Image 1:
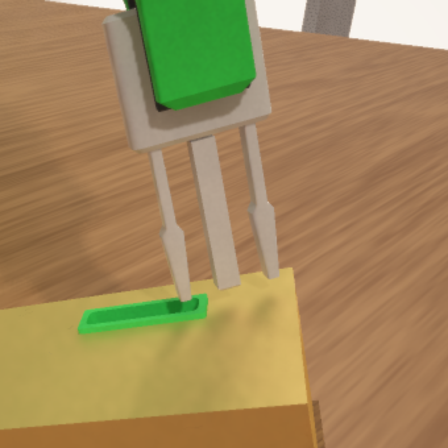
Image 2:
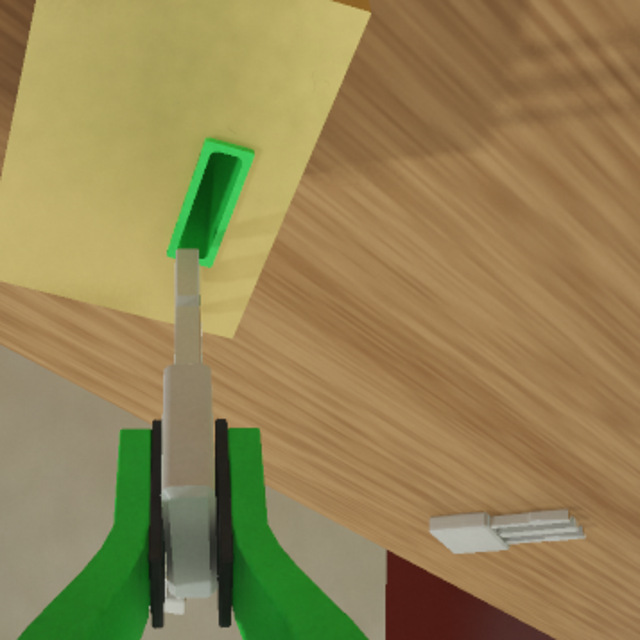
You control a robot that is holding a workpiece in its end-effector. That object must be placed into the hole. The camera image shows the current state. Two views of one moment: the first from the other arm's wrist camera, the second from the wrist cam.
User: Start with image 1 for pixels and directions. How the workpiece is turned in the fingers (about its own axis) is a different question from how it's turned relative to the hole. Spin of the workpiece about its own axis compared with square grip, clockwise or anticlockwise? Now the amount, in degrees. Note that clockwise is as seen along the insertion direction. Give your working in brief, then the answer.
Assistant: Across its leading end, its midline runs from [179, 298] to [276, 273]
Square in the fingers, that would run from [178, 298] to [276, 273]
So it's rolled about 1° anticlockwise
Answer: Anticlockwise, 1 deg
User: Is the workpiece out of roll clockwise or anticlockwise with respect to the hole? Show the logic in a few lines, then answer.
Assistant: Across its leading end, its midline runs from [179, 298] to [276, 273]
Matched to the hole, that would run from [178, 293] to [279, 278]
So it's rolled about 17° anticlockwise
Answer: Anticlockwise
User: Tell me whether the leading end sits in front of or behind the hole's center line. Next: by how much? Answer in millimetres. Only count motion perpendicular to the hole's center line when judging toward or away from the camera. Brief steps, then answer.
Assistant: Image 1: leading end at [227, 286], hole at [141, 311]
Image 2: leading end at [188, 290], hole at [208, 207]
Let g be the gap along the axis, d the offset away from image 1's camera, and s the offset to the right in image 1
s ≈ 17.4 mm
In image 1 it looks 0.9 mm out along the axis: 0.9 g + 0.43 d - 0.03 s = 0.9
In image 2 it looks -2.5 mm across the axis (right is positive): 1.0 d - 0.06 s = -2.5
Solving: g = 2.3 mm, d = -1.5 mm
Answer: In front, 1.5 mm
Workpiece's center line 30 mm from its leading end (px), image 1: [199, 134]
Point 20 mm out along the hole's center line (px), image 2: [203, 282]
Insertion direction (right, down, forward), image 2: [0.06, -0.58, 0.81]
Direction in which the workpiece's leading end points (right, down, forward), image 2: [-0.01, -0.60, 0.80]
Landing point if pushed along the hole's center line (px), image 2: [189, 282]
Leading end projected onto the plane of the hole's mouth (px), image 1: [229, 296]
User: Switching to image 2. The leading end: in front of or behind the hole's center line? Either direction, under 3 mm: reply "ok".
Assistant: Behind
